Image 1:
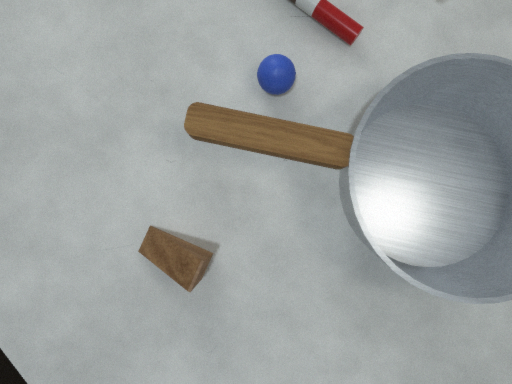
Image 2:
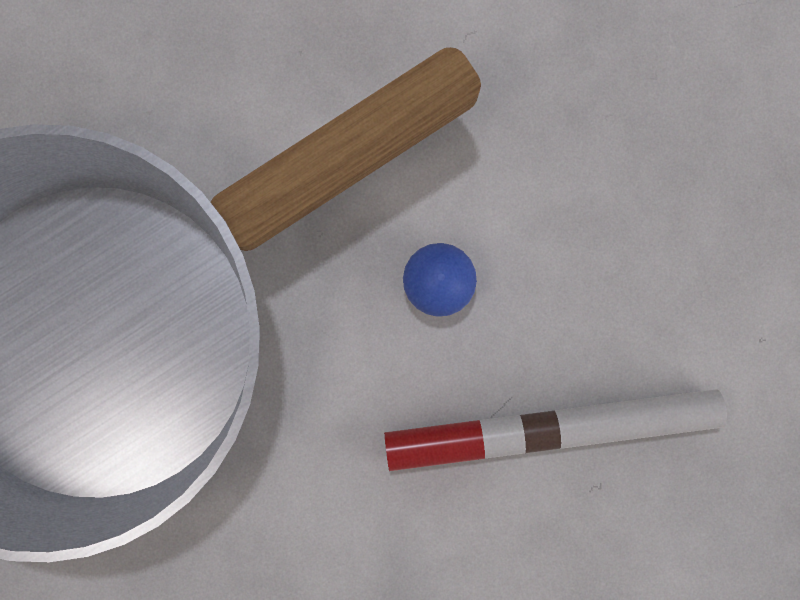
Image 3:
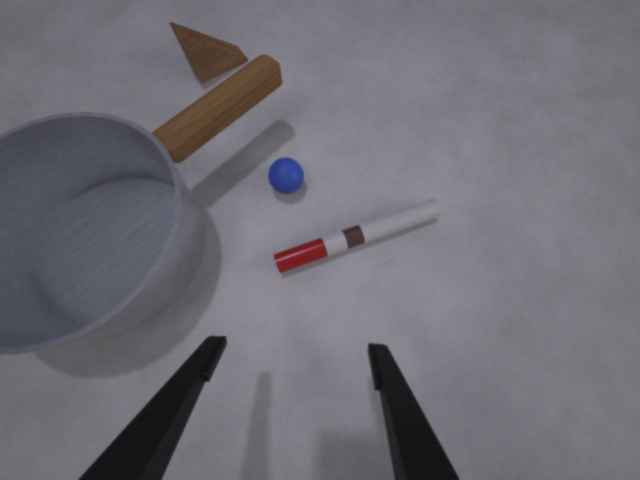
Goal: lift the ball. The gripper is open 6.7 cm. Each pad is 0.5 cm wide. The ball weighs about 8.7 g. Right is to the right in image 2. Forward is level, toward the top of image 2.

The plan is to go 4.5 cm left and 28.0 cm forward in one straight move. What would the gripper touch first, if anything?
Nothing
